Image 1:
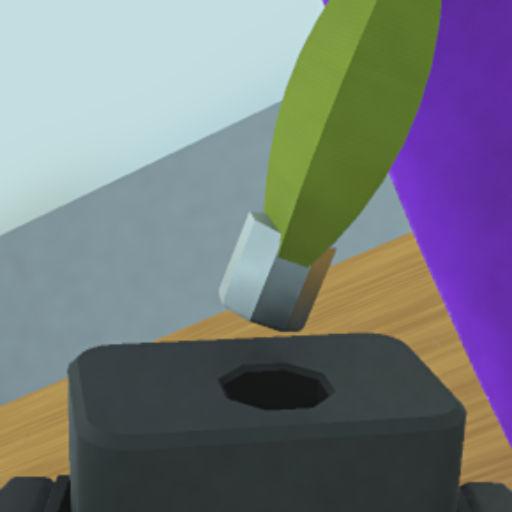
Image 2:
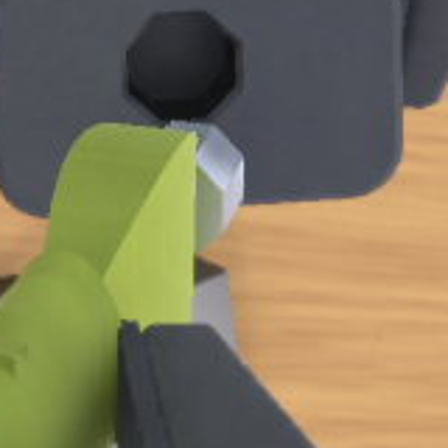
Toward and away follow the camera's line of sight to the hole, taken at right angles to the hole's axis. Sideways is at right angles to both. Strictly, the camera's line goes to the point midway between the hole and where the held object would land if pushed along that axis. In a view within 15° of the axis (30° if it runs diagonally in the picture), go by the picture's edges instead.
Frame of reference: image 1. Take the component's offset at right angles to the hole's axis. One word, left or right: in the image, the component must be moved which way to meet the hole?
right
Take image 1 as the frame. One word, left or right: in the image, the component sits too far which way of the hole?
left
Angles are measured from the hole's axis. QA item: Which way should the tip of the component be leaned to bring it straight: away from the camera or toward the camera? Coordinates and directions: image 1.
The tip should be leaned 5° away from the camera.
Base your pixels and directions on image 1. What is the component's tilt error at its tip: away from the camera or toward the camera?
The tip is off by 5° toward the camera.
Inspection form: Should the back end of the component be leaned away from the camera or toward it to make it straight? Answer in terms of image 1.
The back end should be leaned 5° toward the camera.
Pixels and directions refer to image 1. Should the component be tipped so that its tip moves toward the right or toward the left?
Its tip should move toward the right.
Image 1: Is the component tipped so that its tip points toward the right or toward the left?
Its tip points toward the left.
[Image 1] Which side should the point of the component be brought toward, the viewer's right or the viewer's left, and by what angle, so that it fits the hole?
The viewer's right, 19°
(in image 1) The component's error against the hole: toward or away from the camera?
Away
